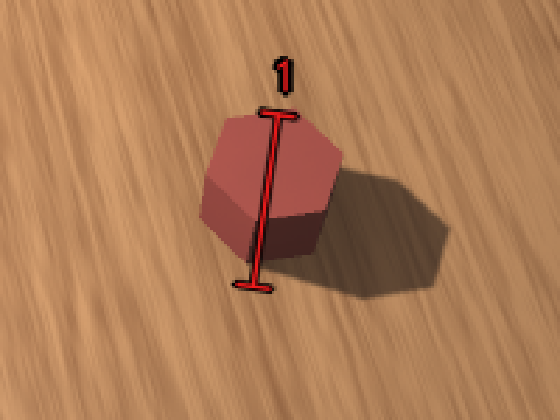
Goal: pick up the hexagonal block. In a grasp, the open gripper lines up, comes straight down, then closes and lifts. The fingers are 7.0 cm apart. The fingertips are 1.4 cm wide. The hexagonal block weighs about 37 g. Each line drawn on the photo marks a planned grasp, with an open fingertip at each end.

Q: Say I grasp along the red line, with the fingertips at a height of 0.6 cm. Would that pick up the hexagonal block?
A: Yes.
